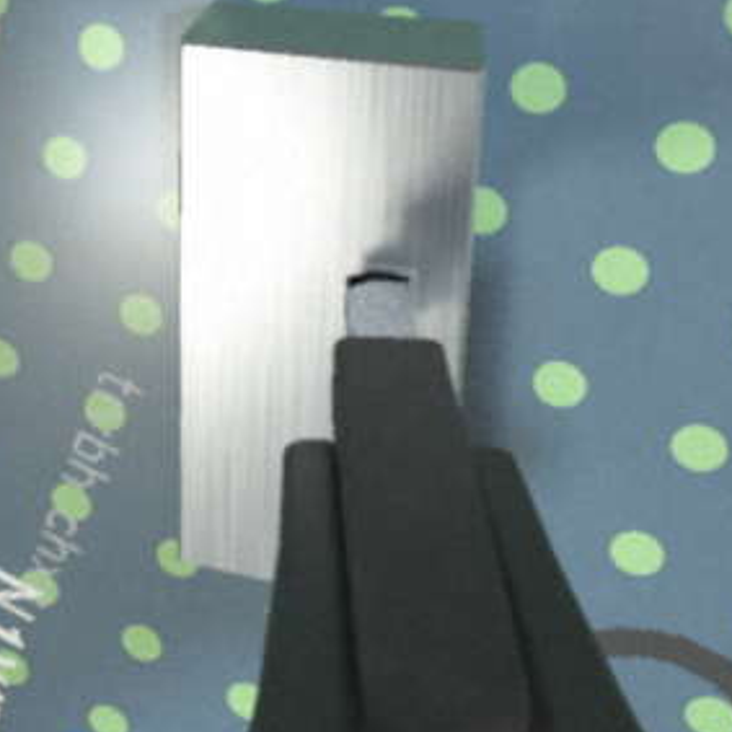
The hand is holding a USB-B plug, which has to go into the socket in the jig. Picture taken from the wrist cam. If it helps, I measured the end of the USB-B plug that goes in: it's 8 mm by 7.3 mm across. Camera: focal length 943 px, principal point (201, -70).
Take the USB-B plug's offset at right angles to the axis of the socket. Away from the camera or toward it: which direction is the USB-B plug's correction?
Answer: Away from the camera.
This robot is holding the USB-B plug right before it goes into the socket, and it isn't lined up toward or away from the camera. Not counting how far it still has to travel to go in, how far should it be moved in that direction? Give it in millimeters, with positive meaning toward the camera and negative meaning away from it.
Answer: -1.3 mm
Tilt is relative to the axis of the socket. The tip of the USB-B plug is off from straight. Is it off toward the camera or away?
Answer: toward
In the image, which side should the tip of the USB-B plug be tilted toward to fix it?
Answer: Right
